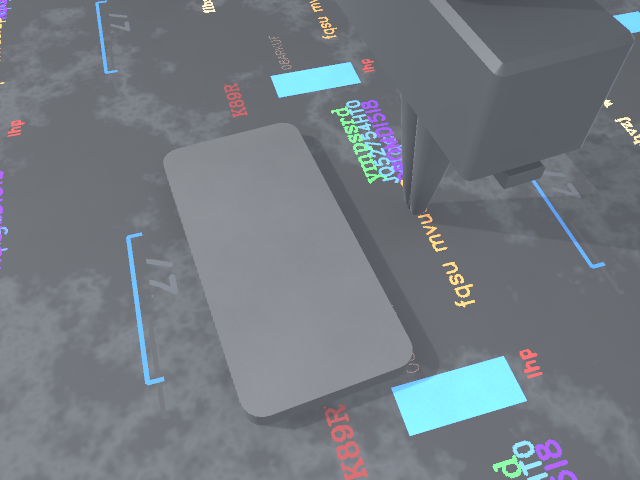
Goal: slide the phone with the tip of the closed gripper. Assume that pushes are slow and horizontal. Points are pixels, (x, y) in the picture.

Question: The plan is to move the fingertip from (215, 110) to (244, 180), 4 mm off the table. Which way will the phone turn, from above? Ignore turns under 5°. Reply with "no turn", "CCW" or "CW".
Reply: no turn
